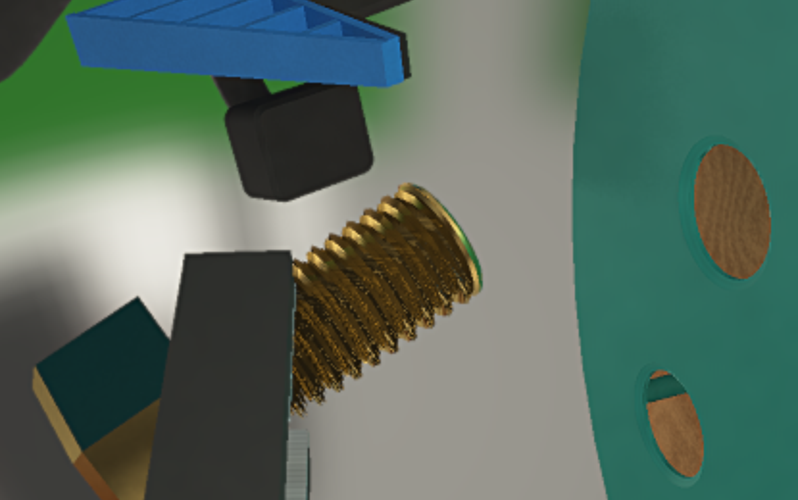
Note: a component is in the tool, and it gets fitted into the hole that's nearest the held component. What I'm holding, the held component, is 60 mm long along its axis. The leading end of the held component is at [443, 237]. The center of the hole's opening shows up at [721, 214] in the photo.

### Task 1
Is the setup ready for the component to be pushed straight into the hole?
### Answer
Not yet. Swing the component's tail end 21 degrees toward the top of the picture, pivoting on its tip. Shift the component 6.2 mm toward the bottom of the picture and 2.0 mm to the far side. Then slide it straight in.
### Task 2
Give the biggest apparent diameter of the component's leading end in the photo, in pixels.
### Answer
124 px
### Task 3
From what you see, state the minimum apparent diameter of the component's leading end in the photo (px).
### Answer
37 px
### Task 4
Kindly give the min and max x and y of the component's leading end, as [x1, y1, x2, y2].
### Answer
[406, 184, 482, 289]
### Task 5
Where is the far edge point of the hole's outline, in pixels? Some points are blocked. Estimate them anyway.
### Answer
[685, 221]
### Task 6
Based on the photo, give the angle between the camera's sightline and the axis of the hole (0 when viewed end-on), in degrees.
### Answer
58 degrees
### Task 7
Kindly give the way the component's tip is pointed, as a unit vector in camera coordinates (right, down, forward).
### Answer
[0.81, -0.57, 0.11]
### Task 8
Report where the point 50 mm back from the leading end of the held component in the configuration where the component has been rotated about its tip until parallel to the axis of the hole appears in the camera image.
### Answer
[103, 316]
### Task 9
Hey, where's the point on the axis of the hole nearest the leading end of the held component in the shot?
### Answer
[449, 279]
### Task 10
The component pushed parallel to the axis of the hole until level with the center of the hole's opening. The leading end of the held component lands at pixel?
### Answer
[721, 172]
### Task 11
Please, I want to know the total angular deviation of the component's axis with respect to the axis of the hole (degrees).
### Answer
21 degrees
